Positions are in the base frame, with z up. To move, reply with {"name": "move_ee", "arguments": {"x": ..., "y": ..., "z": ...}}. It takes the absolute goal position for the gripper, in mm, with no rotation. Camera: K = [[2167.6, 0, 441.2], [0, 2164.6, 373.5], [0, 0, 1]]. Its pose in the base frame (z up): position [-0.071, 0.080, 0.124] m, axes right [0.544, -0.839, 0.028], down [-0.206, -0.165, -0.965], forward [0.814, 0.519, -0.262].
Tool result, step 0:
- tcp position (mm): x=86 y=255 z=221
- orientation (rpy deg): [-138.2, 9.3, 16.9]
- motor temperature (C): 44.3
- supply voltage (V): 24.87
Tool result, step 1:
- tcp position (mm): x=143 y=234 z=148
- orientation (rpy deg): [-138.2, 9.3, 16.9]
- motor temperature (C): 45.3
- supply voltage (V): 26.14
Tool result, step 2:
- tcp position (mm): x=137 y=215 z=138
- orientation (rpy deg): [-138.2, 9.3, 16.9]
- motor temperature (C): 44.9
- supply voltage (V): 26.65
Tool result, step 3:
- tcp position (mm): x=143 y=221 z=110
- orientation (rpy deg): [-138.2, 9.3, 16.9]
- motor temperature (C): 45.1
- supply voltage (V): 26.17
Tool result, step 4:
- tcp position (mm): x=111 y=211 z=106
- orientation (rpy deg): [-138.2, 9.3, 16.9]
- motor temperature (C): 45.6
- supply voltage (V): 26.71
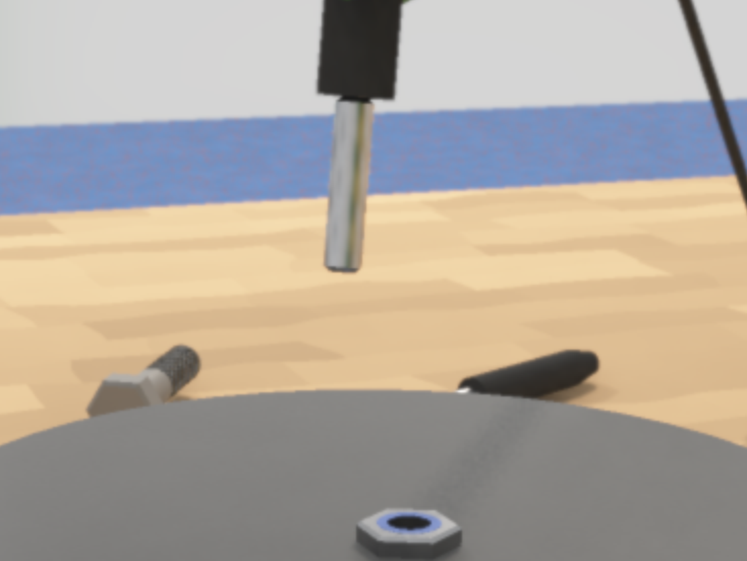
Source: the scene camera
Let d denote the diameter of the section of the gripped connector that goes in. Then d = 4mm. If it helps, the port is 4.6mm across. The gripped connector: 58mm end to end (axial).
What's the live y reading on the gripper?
211 mm
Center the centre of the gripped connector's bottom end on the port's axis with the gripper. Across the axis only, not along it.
{"name": "move_ee", "arguments": {"x": 109, "y": 201, "z": 106}}
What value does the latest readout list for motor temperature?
45.6 C
